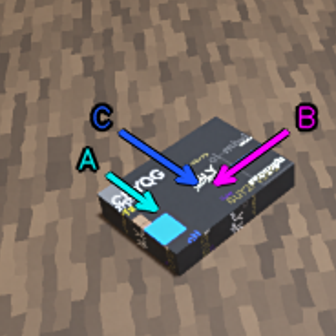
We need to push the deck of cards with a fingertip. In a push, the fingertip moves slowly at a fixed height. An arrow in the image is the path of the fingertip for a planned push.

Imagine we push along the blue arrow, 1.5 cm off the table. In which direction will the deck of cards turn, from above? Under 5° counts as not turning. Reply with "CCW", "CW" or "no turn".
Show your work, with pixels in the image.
The push goes from [122, 132] to [194, 181].
In the image, it goes mostly right.
The center of mass is at [199, 189]. Projected to the push's height, it's at [198, 183].
The push's line passes through the center of mass.
Pushing right, through the center of mass, slides it with almost no turn.
Answer: no turn
